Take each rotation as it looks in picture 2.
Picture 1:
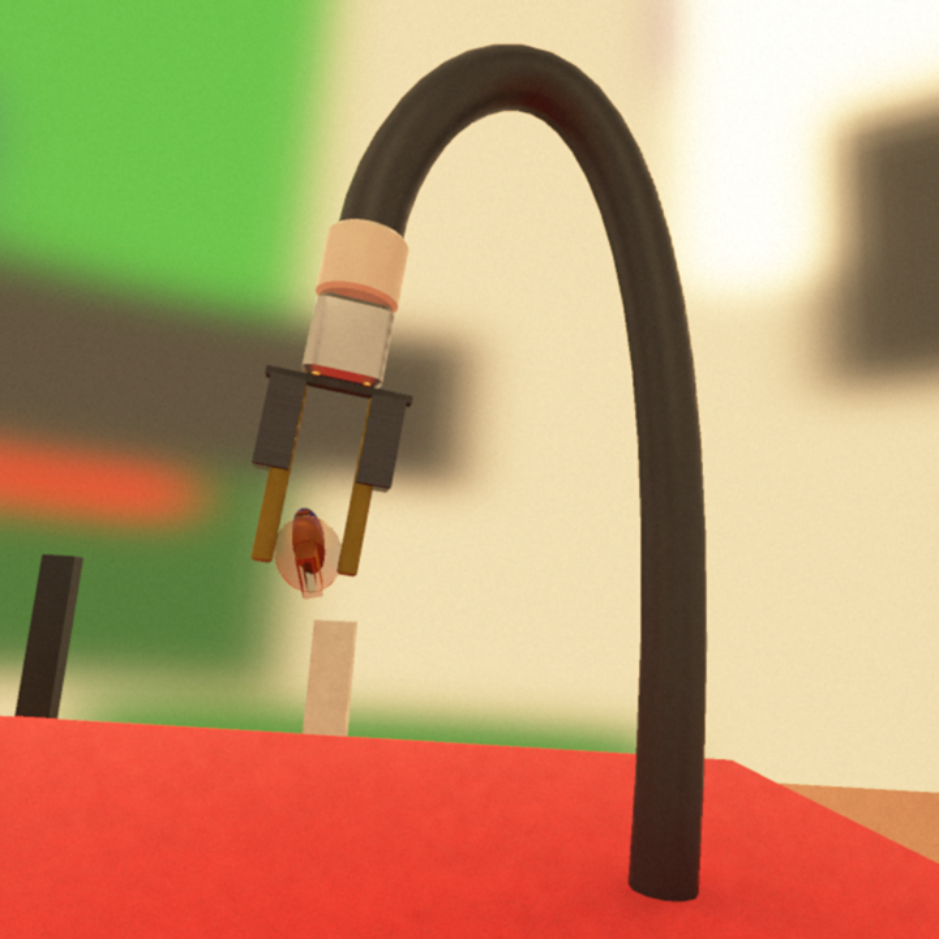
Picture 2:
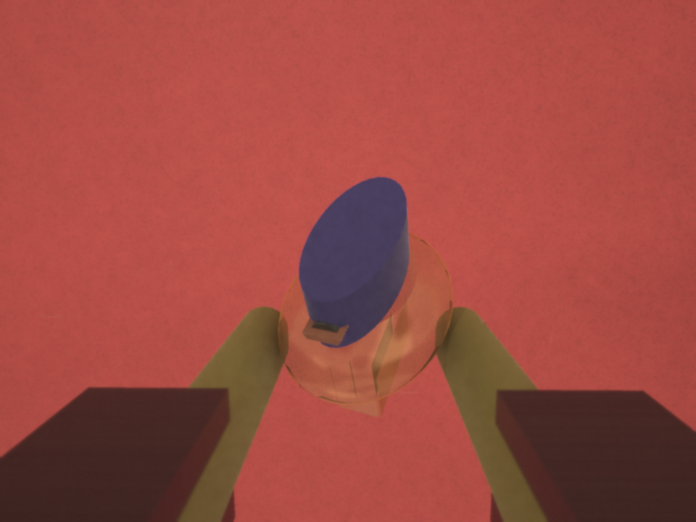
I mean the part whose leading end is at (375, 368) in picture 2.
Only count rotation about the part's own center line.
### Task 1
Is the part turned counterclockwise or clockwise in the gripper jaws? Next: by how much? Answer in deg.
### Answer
clockwise, 19°

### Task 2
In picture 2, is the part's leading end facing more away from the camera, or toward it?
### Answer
away
